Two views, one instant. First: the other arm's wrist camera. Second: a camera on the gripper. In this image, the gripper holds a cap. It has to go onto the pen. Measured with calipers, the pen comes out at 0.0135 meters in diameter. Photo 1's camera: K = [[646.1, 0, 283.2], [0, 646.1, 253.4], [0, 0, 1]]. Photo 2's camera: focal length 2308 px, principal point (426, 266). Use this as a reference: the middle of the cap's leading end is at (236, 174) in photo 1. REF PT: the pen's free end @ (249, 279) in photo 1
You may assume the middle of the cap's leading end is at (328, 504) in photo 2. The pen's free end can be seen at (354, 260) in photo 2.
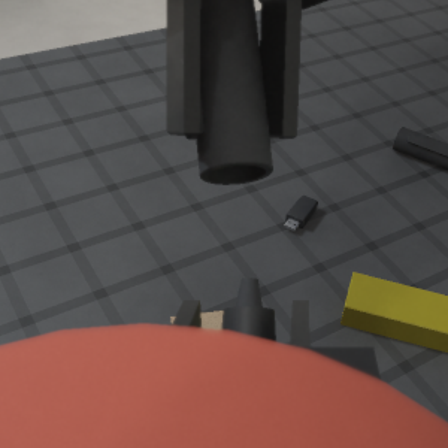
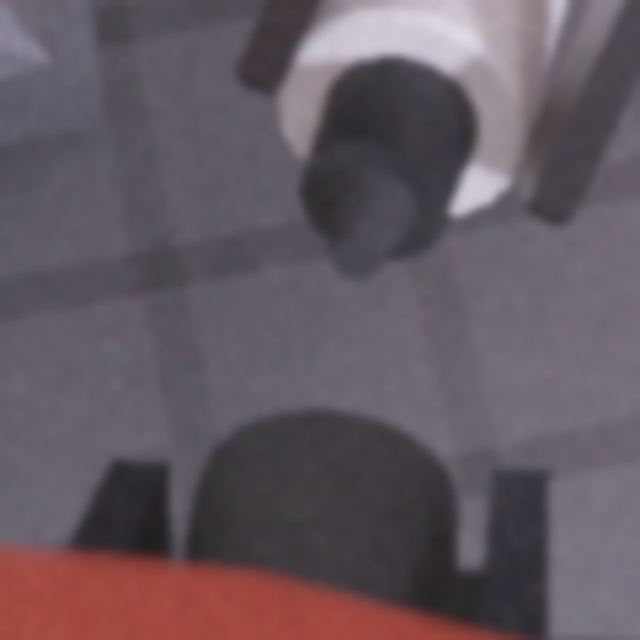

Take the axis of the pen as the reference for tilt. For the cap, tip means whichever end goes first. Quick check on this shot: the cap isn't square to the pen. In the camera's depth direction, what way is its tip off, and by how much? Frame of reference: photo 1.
Away from the camera, 3°
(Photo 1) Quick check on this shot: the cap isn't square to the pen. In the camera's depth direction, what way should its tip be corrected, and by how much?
Toward the camera, 3°
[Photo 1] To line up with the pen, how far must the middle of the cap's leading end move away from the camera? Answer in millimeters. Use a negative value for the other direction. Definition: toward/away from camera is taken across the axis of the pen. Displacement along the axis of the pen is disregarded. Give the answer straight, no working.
+1.1
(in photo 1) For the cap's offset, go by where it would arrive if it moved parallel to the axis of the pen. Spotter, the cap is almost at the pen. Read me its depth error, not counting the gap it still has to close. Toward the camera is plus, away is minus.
+1.1 mm
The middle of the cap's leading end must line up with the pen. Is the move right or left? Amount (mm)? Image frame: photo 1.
3.6 mm right
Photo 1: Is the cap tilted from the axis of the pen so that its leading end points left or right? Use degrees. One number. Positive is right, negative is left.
+7
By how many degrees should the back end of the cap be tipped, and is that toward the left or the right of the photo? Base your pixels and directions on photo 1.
7°, toward the right.
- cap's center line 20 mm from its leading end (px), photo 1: (228, 98)
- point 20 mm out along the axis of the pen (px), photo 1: (251, 199)
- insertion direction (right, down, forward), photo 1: [-0.01, 0.98, -0.22]
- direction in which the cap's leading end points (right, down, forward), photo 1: [0.11, 0.98, -0.16]
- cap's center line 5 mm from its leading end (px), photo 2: (321, 557)
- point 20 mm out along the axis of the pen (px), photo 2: (294, 438)
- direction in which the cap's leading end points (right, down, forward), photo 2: [0.06, -0.63, 0.78]
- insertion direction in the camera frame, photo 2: [0.19, -0.63, 0.76]
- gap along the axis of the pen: 26.0 mm
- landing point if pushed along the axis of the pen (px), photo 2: (402, 265)
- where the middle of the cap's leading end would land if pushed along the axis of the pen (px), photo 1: (234, 278)
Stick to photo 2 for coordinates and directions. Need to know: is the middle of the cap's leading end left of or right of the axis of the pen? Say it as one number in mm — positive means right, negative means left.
+3.7
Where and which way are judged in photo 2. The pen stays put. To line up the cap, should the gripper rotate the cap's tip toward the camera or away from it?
Rotate the tip 3° toward the camera.
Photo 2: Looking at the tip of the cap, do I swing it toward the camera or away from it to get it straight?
Toward
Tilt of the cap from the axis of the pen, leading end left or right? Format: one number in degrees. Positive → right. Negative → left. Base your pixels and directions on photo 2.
-7
